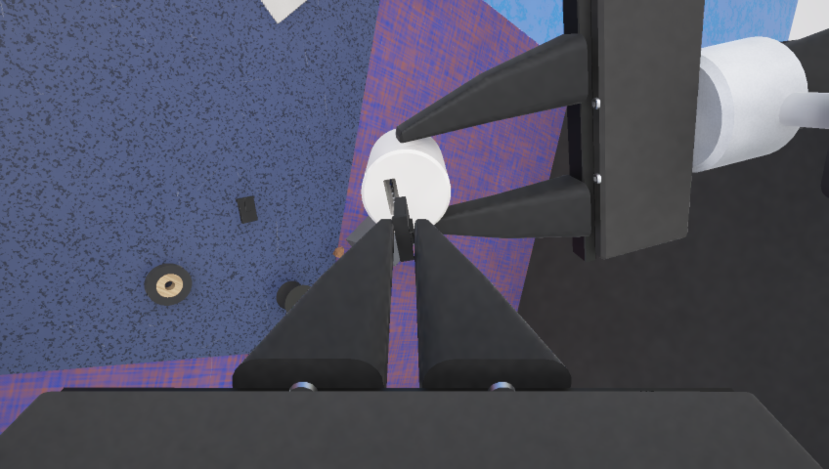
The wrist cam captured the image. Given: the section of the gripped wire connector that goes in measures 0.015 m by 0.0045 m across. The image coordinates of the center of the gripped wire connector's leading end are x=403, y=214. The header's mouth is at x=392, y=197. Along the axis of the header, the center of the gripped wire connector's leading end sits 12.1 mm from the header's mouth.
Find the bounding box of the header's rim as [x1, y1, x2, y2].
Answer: [382, 177, 402, 215]

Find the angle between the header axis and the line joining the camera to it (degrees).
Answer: 20°

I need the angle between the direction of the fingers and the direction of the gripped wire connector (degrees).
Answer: 1°

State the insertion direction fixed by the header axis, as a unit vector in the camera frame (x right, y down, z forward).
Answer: [-0.02, -0.42, 0.91]

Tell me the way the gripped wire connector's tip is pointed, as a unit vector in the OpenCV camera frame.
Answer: [-0.02, -0.40, 0.92]

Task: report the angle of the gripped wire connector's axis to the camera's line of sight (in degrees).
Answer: 21°

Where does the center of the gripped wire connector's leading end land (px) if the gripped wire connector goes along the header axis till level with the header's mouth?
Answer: x=403, y=203

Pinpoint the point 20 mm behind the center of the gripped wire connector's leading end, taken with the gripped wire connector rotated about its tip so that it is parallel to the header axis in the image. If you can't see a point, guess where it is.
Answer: x=403, y=236

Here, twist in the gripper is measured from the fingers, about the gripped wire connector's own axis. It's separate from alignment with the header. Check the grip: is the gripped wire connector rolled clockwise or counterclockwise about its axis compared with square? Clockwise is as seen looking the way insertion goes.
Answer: counterclockwise

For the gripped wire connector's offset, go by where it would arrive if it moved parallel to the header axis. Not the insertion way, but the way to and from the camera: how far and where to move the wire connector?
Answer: 2.7 mm closer to the camera

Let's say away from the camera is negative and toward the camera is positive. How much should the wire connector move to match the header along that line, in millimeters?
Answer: +2.7 mm

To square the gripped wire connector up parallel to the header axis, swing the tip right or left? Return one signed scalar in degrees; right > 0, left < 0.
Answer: 0
